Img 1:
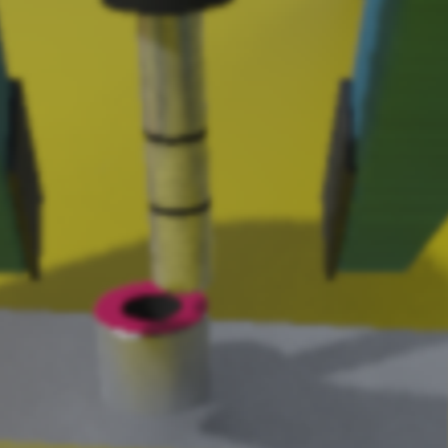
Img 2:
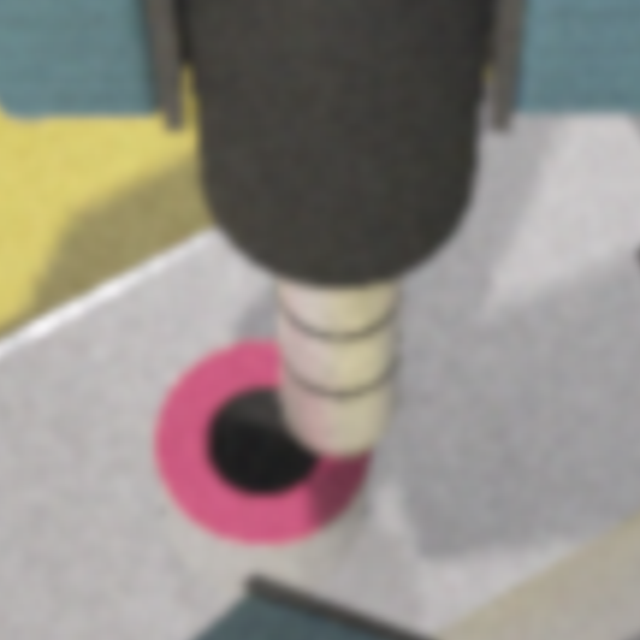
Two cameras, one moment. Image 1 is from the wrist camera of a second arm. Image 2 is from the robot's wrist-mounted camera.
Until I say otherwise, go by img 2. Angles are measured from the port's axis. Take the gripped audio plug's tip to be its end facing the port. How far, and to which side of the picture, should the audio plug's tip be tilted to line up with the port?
2° to the left
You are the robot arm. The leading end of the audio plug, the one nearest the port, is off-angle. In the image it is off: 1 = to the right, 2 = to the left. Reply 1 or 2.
1
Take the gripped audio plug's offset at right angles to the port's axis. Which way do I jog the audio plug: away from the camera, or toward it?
toward
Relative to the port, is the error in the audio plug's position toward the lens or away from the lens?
Away from the lens
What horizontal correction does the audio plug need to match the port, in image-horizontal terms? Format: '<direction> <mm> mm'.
left 4 mm
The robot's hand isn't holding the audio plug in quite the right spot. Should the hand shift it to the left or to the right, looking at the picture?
It should shift it to the left.
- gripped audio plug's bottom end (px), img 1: (184, 286)
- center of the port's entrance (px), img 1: (151, 307)
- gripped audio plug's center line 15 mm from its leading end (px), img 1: (176, 149)
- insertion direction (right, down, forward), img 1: [0.01, 0.88, 0.48]
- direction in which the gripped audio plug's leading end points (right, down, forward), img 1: [0.02, 0.89, 0.45]
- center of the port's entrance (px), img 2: (264, 441)
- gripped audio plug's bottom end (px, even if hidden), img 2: (341, 406)
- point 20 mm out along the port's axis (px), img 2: (264, 303)
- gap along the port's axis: 4 mm
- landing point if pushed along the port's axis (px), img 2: (339, 428)
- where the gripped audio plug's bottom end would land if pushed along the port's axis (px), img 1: (186, 315)
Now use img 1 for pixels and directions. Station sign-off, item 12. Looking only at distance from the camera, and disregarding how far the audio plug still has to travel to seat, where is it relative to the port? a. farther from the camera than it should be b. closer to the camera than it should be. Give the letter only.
b
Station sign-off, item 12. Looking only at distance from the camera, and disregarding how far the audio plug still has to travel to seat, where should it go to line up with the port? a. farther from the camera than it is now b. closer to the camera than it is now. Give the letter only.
a
